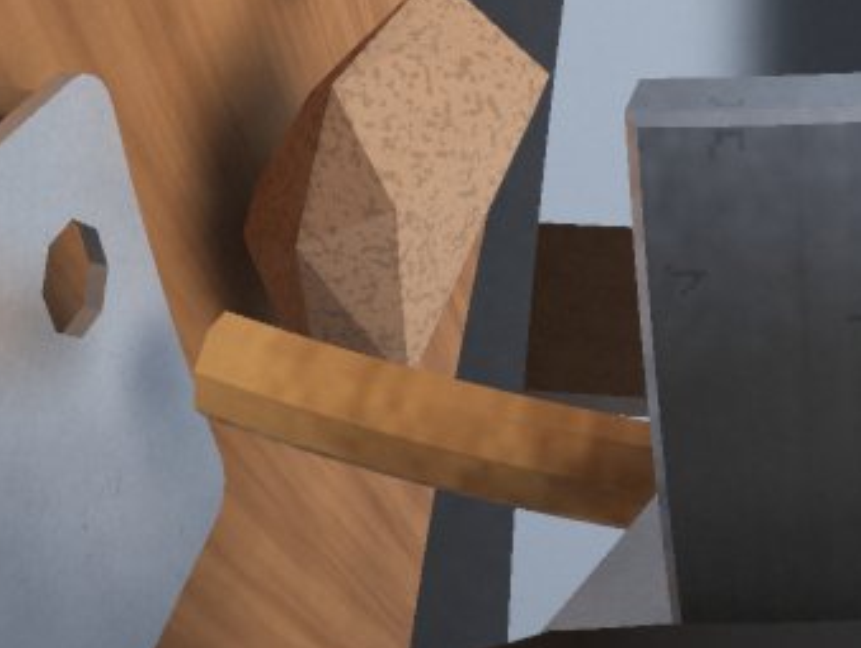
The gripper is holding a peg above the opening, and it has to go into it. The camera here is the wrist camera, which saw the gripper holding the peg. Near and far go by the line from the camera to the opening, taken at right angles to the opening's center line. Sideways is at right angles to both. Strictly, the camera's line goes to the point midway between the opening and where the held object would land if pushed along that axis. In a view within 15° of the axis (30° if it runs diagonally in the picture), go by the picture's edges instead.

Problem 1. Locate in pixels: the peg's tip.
(215,365)
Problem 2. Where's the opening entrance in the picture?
(76,279)
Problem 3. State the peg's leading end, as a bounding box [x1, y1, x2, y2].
[194, 313, 236, 416]
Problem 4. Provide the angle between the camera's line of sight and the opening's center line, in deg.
57
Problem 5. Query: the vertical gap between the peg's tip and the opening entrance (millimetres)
11.3
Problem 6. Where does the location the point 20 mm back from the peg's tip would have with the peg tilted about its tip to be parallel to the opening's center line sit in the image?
(383,392)
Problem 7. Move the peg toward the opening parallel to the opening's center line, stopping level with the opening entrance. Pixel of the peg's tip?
(130,347)
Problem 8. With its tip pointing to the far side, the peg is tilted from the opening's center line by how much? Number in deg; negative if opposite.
-7
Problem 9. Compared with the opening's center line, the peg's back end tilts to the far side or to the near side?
Far side
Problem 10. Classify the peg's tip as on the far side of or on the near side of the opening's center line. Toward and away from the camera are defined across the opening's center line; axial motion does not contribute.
Far side
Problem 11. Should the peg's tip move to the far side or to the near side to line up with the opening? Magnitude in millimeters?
13.2 mm to the near side
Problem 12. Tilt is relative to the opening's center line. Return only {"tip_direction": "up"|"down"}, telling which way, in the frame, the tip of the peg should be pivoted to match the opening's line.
{"tip_direction": "down"}
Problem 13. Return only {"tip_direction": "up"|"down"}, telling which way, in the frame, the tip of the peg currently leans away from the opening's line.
{"tip_direction": "up"}
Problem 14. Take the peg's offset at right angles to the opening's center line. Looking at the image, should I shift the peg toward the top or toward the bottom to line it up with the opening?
Shift it toward the top of the image.
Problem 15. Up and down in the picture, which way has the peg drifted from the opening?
Down
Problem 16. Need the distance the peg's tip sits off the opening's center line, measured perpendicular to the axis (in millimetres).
14.5
